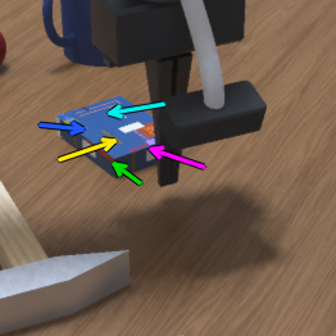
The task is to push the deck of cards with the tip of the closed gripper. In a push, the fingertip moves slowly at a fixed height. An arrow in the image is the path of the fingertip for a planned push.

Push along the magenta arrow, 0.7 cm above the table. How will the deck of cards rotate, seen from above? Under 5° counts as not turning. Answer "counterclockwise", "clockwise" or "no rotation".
no rotation

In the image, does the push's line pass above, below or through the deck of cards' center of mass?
Through it

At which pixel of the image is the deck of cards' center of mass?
(117, 135)

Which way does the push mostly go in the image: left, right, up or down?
left
